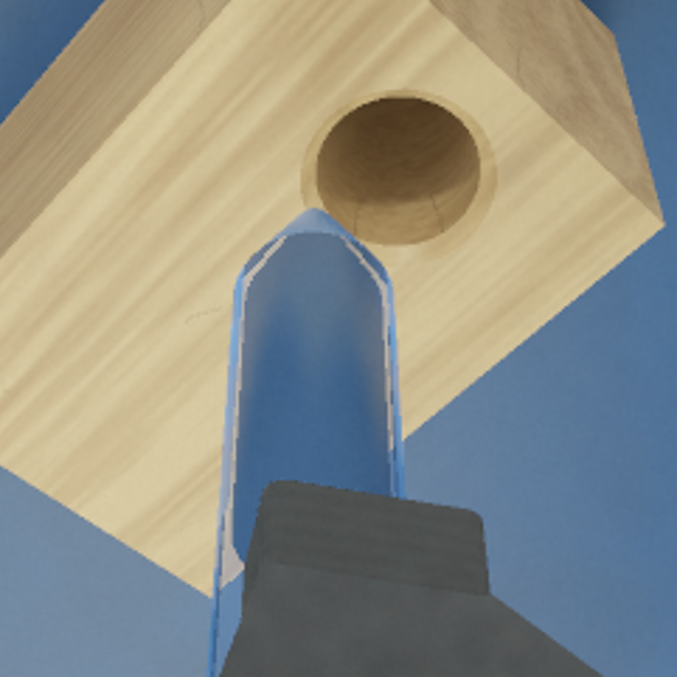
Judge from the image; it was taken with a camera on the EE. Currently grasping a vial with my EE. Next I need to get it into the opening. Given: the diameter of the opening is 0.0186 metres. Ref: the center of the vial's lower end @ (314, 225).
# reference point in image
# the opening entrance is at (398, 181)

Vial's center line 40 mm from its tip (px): (312, 467)
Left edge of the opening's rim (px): (315, 184)
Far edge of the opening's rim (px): (398, 254)
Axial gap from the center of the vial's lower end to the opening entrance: 11.9 mm
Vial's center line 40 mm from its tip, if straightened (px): (310, 468)
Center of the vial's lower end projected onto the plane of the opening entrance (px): (315, 167)
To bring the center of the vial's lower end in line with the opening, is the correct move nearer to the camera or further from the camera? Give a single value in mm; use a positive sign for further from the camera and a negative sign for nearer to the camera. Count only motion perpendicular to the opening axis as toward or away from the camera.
2.1
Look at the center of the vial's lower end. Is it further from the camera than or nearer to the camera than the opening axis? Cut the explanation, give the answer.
Nearer
